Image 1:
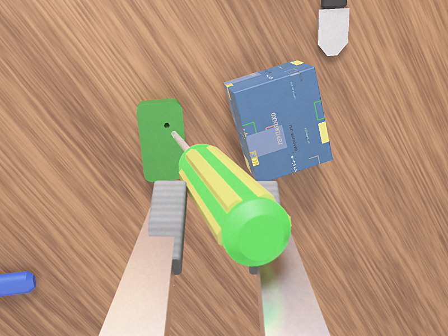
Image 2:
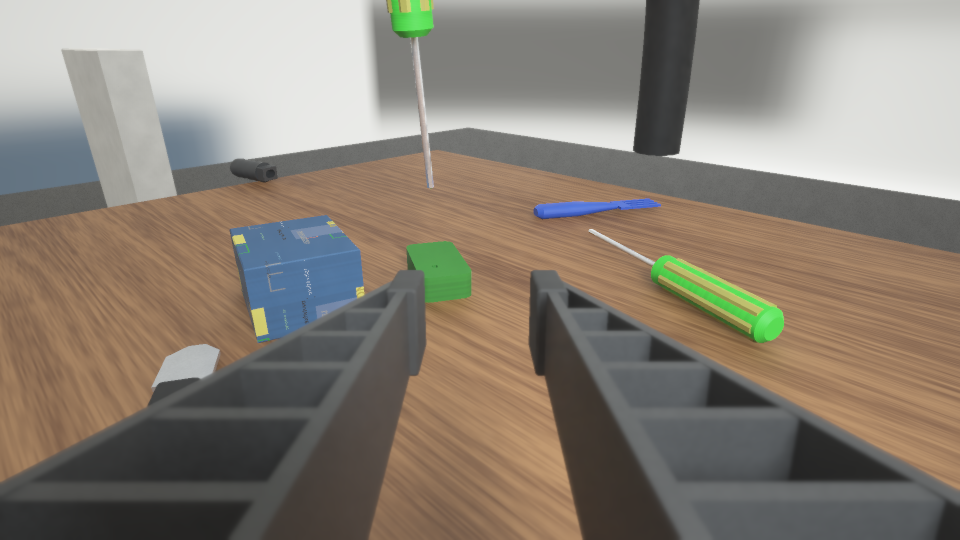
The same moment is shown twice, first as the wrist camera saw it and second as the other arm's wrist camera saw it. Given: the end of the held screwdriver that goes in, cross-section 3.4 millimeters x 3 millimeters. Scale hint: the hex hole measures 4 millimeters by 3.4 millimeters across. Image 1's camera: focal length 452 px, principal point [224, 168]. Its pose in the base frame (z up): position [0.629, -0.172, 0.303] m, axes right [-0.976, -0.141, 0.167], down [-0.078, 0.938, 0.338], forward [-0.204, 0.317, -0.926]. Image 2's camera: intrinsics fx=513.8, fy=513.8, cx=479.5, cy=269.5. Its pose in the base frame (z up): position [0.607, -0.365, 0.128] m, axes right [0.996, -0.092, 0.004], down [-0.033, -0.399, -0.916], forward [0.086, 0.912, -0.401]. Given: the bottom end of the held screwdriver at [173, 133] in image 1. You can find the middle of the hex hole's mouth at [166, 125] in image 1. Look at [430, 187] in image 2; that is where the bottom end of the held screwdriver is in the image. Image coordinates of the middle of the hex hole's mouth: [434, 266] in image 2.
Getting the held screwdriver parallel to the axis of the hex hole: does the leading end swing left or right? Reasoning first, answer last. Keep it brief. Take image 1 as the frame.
Leading end at [173, 133]
50 mm back along its center line: [190, 153]
If it were straight, that would be at [181, 163]
The difference has a component of 9.6 px right
At about 2.24 px/mm, that's 9.6 / 2.24 = 4.3 mm
Its rear end leans asin(4.3 / 50) = 5° that way, so its leading end points left
So: Right
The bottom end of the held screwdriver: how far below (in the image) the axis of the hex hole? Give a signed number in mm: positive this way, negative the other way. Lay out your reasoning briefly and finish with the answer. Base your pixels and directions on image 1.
Leading end at [173, 133], hex hole at [166, 125]
Gap along the axis ≈ 47.1 mm
Pushed straight in, it lands at [169, 114]
Its miss has a component of 11.3 px toward the top of the picture
Scale that way ≈ 1.5 px/mm
Offset = 11.3 / 1.5 = 7.5 mm
So: -7.5
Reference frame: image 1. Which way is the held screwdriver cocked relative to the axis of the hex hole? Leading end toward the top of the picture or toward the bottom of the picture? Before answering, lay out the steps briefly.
Leading end at [173, 133]
50 mm back along its center line: [190, 153]
If it were straight, that would be at [181, 163]
The difference has a component of 9.6 px toward the top of the picture
At about 2.12 px/mm, that's 9.6 / 2.12 = 4.5 mm
Its rear end leans asin(4.5 / 50) = 5° that way, so its leading end points toward the bottom of the picture
So: Down
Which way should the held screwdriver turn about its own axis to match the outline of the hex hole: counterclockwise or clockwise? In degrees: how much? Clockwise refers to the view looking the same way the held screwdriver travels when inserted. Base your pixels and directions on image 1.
Hard to tell from this view: probably between 24° clockwise and 22° counterclockwise. A closer look or another angle would help.
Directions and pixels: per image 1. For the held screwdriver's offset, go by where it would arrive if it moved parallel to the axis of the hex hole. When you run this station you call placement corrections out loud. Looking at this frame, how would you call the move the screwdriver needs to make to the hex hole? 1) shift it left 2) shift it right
1
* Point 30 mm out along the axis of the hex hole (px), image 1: [169, 138]
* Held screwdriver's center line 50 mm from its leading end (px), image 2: [419, 85]
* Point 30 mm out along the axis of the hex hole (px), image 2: [433, 215]
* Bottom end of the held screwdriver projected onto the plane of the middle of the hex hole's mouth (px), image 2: [433, 271]
